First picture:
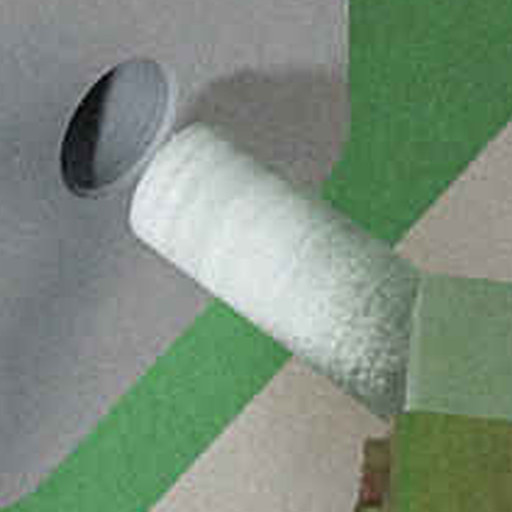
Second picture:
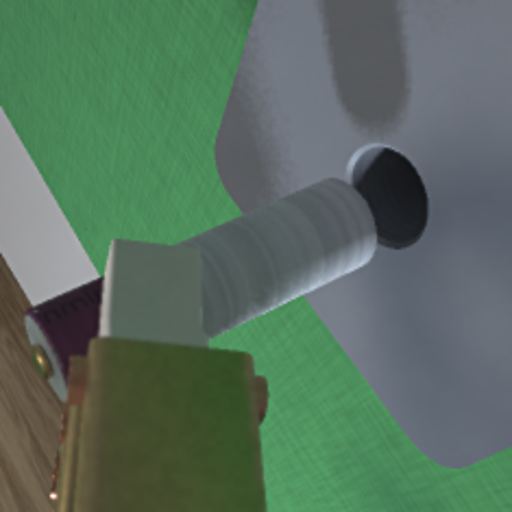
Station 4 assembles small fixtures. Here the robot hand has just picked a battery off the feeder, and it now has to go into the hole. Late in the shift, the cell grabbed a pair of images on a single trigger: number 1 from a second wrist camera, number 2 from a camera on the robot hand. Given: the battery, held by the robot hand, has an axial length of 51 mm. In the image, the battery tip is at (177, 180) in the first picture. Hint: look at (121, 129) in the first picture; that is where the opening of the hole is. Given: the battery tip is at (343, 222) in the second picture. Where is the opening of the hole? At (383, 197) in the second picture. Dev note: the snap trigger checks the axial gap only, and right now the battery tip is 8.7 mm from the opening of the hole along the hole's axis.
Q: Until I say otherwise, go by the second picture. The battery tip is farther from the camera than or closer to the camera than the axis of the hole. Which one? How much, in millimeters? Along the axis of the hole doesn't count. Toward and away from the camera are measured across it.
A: closer, 0.3 mm

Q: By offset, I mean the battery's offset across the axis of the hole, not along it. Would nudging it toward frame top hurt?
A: No

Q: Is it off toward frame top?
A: No
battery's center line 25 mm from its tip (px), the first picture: (365, 318)
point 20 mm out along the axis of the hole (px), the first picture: (266, 235)
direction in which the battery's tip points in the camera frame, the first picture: [-0.79, -0.59, 0.16]
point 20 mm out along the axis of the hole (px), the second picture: (278, 245)
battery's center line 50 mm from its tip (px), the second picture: (46, 359)
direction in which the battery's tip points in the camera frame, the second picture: [0.88, -0.41, 0.25]
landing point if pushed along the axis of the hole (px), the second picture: (387, 202)
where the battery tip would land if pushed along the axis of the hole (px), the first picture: (115, 135)
